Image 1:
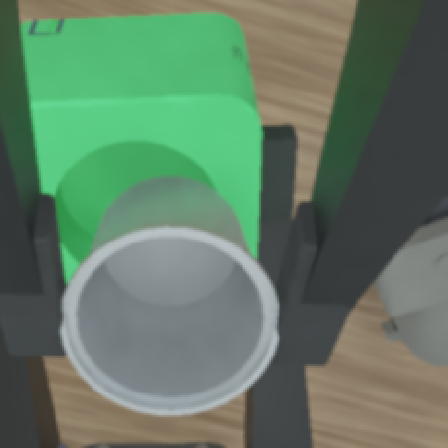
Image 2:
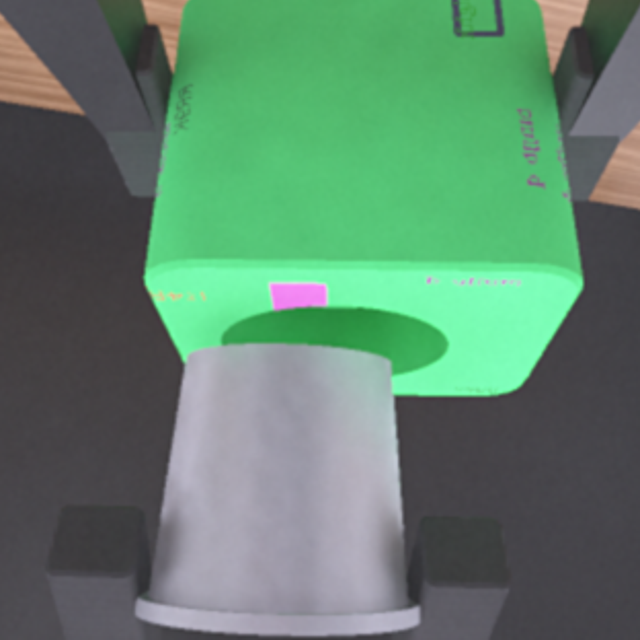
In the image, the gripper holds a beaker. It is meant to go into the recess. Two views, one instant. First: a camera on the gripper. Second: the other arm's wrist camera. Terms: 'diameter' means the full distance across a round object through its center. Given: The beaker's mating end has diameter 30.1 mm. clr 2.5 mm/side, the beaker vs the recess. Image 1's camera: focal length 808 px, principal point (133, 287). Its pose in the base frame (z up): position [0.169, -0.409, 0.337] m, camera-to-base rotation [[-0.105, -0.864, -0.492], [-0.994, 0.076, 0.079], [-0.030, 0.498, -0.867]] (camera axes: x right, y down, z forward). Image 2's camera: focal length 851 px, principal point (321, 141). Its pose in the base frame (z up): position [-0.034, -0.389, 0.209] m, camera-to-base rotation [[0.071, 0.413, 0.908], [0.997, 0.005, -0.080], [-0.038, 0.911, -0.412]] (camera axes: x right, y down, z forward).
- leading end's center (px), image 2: (289, 361)
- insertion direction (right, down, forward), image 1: [0.04, -0.61, 0.79]
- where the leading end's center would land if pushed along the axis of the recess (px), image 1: (169, 234)
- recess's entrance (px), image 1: (137, 217)
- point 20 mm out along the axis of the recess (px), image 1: (133, 274)
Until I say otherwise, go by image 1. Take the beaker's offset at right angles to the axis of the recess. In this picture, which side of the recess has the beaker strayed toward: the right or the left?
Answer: It has strayed toward the right.
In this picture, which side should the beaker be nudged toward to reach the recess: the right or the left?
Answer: It should be nudged toward the left.
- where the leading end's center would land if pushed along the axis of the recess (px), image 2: (290, 336)
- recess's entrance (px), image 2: (334, 347)
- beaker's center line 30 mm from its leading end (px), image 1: (169, 318)
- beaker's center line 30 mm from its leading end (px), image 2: (279, 590)
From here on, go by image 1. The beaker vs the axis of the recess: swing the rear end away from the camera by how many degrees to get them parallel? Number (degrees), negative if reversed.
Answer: 9
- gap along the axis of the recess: 3.8 mm
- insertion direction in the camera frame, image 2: [0.02, -0.85, 0.53]
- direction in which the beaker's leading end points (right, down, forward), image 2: [0.03, -0.92, 0.39]
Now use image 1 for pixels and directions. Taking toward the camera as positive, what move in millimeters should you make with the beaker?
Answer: 3.9 mm
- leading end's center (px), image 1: (169, 244)
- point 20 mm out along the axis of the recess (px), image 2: (332, 484)
